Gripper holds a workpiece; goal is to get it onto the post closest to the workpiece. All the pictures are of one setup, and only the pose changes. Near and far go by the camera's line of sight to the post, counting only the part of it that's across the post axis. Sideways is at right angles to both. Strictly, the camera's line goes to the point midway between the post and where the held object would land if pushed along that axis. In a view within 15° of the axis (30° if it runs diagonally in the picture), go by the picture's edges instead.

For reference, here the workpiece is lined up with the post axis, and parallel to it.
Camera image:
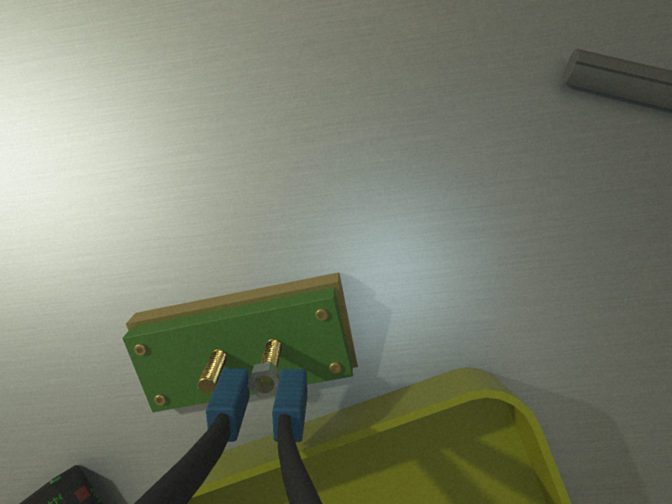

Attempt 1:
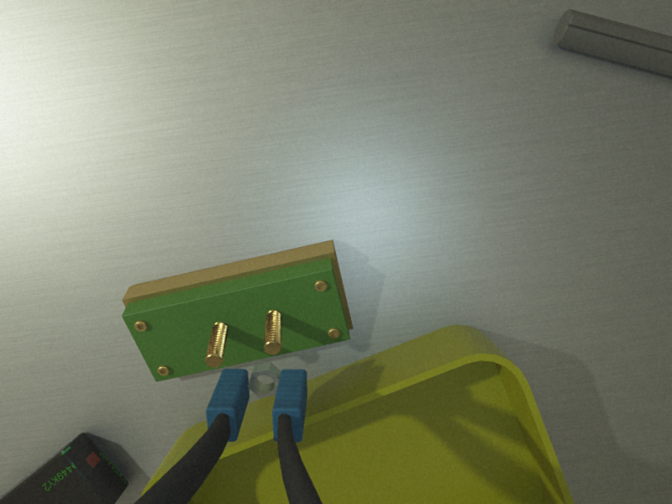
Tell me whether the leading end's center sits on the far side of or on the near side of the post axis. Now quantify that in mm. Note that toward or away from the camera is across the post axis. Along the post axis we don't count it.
3.6 mm to the far side
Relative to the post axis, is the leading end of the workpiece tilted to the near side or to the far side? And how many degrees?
8° to the far side
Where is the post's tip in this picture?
(272, 348)
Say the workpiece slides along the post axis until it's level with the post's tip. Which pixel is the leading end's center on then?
(267, 356)

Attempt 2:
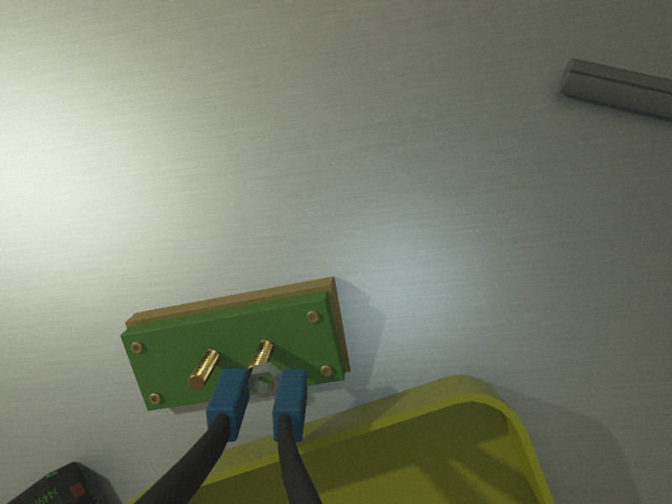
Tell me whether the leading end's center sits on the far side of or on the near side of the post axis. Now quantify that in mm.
2.3 mm to the near side
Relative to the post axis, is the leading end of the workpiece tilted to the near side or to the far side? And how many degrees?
6° to the near side
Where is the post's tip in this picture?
(255, 373)
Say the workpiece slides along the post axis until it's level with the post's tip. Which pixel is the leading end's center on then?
(267, 371)

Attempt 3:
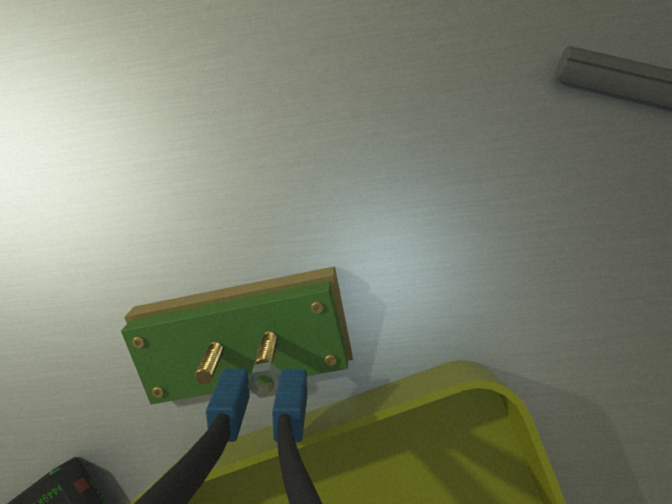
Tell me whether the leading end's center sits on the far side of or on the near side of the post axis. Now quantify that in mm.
0.7 mm to the far side
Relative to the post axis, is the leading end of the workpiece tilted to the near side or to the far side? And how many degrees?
0°
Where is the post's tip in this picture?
(262, 366)
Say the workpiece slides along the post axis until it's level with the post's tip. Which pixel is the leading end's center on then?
(268, 369)

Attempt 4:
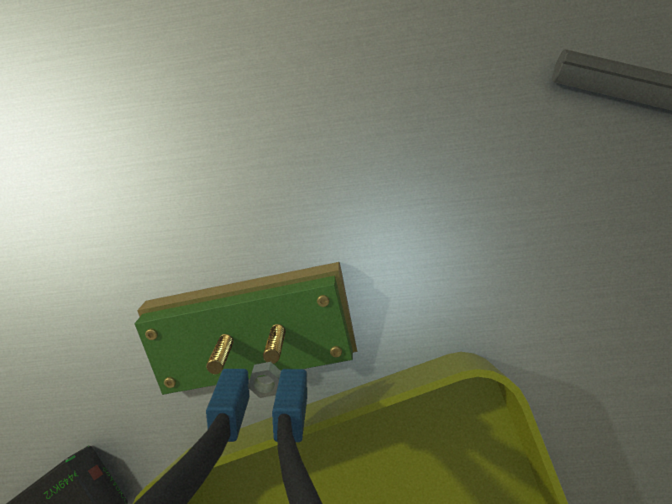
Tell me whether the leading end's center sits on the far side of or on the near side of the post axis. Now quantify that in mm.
0.2 mm to the far side
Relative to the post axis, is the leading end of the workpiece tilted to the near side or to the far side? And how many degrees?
0°
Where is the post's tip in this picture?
(271, 356)
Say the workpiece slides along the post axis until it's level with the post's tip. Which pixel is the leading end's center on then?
(271, 357)

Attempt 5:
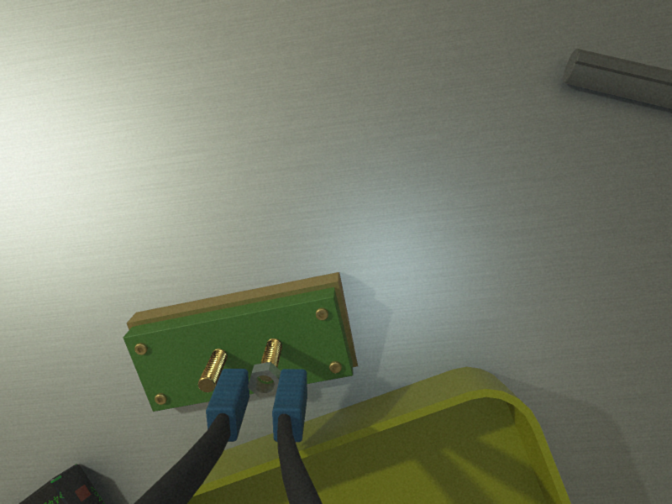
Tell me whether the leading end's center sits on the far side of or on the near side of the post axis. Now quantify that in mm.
0.0 mm
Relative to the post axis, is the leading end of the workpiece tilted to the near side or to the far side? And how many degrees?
0°
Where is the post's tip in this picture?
(266, 374)
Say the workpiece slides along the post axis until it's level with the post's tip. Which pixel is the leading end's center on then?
(266, 374)

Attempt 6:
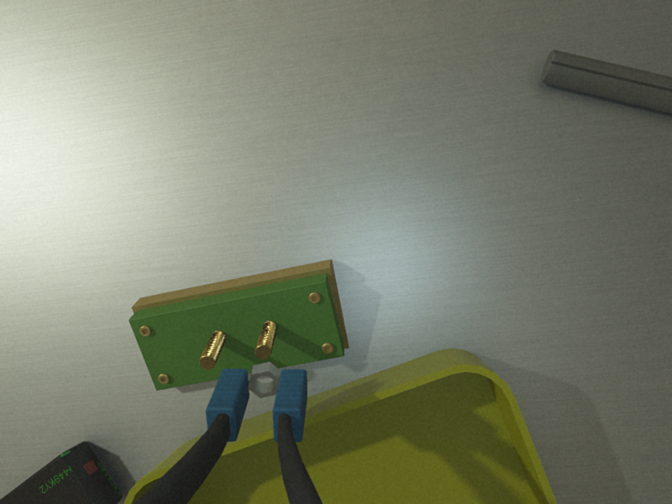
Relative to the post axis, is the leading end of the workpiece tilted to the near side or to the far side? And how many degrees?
3° to the near side
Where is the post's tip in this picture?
(262, 352)
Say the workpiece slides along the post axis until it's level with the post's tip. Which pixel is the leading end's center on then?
(271, 352)

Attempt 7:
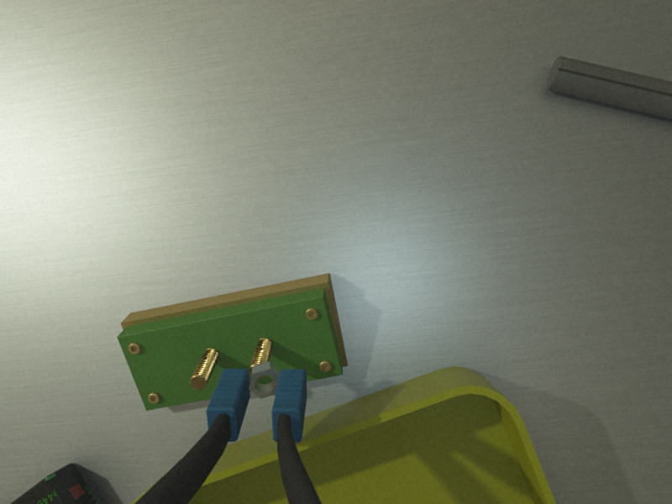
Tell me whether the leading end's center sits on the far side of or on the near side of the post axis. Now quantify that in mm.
2.1 mm to the near side
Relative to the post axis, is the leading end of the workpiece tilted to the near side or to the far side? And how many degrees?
4° to the far side
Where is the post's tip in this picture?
(257, 372)
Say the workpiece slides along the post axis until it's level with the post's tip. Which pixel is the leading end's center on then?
(266, 369)
